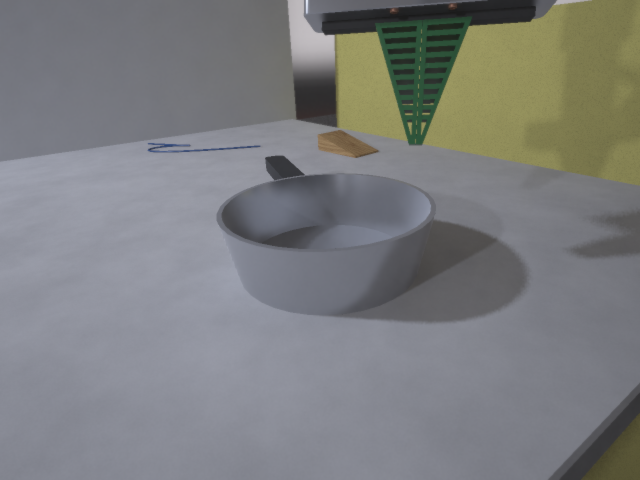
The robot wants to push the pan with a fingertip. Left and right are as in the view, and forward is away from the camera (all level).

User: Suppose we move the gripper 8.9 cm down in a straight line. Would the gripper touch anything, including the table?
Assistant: Yes
